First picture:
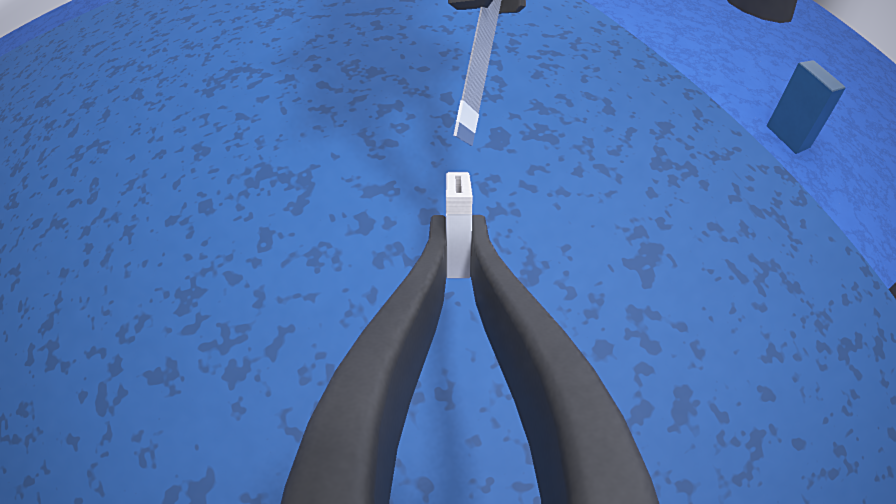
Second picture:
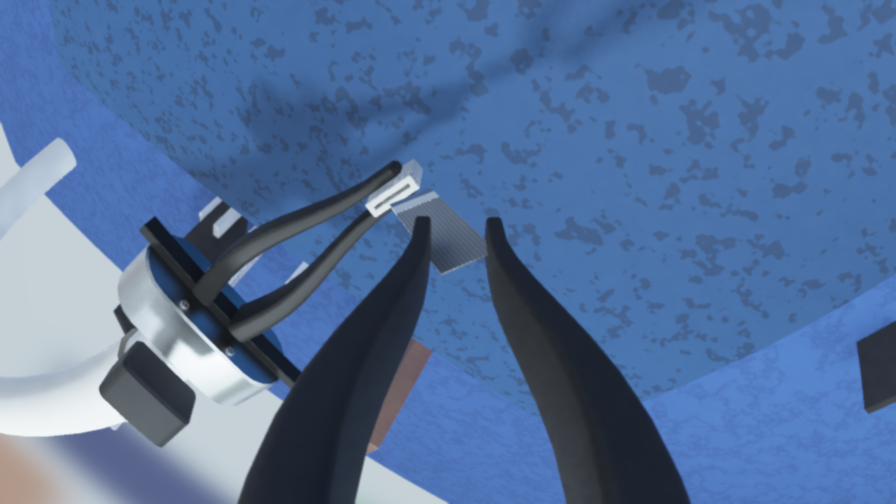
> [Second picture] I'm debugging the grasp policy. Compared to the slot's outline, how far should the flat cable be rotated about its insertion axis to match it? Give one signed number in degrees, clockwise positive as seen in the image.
-20°

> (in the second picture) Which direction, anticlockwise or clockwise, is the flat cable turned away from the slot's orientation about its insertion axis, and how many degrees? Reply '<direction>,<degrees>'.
clockwise,20

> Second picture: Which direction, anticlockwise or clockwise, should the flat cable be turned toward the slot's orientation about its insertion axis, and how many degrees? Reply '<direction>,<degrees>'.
anticlockwise,20

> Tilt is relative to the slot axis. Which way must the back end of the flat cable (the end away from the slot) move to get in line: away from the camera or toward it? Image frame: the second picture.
Away from the camera

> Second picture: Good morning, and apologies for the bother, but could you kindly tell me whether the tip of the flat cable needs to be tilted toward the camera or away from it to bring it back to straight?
Toward

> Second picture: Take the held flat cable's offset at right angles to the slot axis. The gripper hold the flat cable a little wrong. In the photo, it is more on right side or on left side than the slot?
Right side

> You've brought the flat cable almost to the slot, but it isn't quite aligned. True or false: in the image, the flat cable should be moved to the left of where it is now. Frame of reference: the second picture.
True

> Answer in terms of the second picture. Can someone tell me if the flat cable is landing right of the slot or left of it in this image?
It's landing right of it.

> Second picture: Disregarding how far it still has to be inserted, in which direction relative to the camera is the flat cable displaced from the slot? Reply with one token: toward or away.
toward

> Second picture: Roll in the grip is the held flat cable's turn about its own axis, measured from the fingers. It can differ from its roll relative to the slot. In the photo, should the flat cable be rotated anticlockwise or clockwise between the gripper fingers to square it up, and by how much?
It should be rotated 16° clockwise between the fingers.

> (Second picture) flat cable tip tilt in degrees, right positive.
-20
